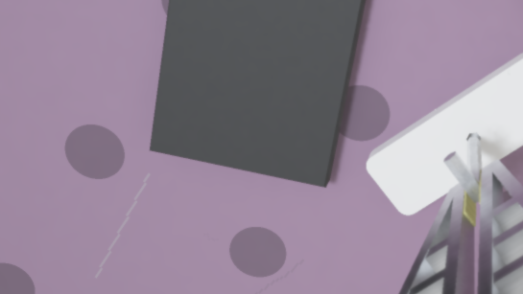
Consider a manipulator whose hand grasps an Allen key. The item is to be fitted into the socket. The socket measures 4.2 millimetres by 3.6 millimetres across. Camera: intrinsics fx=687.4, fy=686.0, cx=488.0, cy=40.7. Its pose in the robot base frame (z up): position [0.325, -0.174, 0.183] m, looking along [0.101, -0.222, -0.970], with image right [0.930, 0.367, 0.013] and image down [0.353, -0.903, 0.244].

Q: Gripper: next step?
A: It's lined up and straight, so push it straight in.

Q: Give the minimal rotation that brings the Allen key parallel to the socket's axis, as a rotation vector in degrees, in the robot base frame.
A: [1, -1, 0]

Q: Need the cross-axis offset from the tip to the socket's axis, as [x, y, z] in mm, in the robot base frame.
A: [0.0, 0.0, 0.0]
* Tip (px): (473, 142)
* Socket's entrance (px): (473, 139)
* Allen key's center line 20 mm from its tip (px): (474, 173)
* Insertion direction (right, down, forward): [-0.01, -0.24, 0.97]
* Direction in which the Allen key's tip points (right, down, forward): [-0.04, -0.23, 0.97]
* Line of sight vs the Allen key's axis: 22°
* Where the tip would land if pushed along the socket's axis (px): (473, 139)
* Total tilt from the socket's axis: 2°
